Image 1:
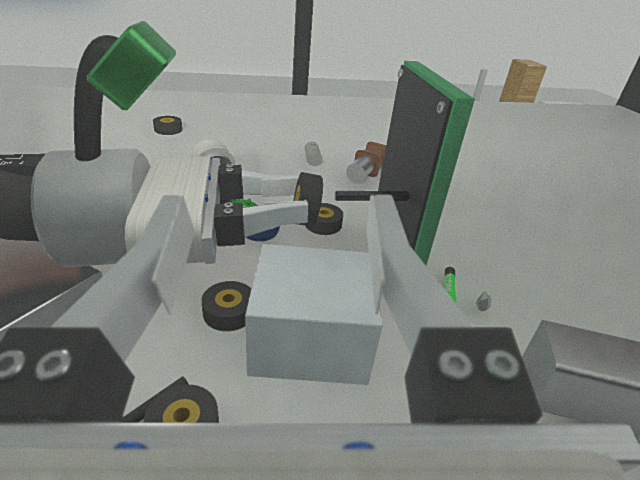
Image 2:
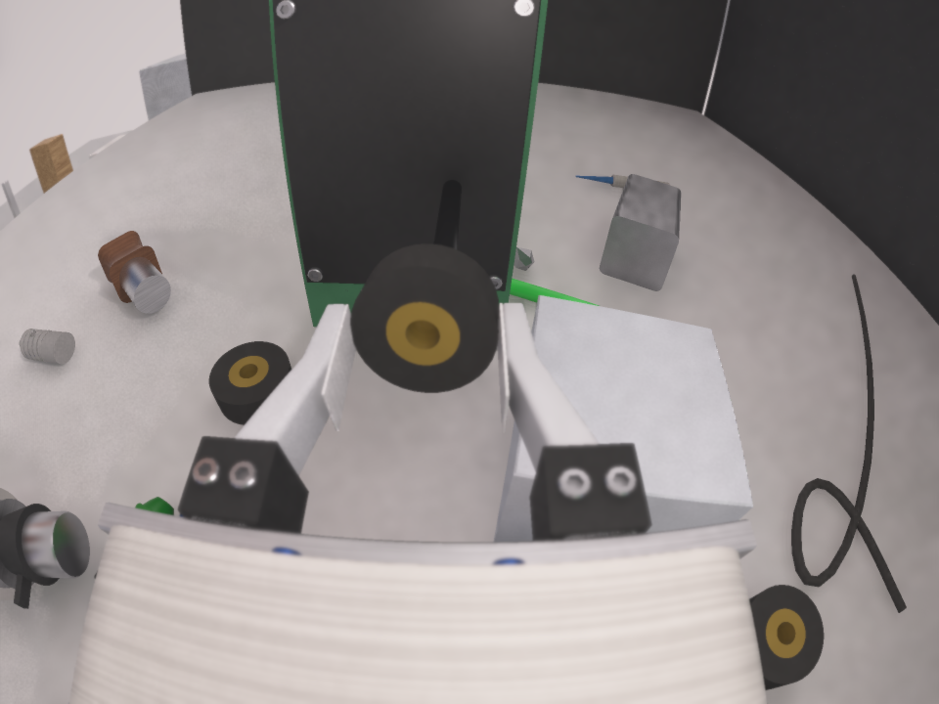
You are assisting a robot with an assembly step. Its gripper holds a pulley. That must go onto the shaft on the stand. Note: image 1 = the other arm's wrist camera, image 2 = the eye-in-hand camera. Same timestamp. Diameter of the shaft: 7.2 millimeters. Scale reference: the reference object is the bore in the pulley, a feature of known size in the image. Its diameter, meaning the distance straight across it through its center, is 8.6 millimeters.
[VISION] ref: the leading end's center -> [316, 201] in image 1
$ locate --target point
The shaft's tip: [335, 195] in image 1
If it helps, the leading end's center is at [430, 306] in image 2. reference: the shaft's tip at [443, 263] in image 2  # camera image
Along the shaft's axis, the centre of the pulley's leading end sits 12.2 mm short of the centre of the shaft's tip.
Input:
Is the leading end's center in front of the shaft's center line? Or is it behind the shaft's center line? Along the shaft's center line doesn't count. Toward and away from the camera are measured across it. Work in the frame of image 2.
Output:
Behind
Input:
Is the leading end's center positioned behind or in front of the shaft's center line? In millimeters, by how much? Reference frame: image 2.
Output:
6.0 mm behind
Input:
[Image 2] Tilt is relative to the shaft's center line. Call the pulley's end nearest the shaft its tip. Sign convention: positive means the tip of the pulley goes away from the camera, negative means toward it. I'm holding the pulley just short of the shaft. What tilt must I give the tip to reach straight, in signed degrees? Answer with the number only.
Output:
-8.6
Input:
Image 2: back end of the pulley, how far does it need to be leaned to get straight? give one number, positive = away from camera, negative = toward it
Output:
+8.6°
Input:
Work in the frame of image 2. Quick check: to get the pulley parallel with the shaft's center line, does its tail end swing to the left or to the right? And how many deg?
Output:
4.4 degrees right
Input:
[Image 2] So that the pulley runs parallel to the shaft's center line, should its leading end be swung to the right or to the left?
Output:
Left
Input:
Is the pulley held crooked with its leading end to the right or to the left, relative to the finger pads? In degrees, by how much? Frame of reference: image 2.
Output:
4.0 degrees right
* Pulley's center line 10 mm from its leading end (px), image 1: [303, 198]
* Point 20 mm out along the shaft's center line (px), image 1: [307, 195]
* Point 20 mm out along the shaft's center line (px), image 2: [438, 307]
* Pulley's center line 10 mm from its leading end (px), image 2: [425, 325]
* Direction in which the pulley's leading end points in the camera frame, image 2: [0.07, -0.57, 0.82]
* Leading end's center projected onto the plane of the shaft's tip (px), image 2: [434, 280]
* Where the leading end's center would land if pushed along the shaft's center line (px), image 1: [333, 201]
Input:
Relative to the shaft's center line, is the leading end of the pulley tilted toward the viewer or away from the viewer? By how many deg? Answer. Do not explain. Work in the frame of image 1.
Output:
1.2 degrees away
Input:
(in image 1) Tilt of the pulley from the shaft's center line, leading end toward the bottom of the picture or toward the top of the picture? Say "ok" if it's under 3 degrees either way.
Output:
Down
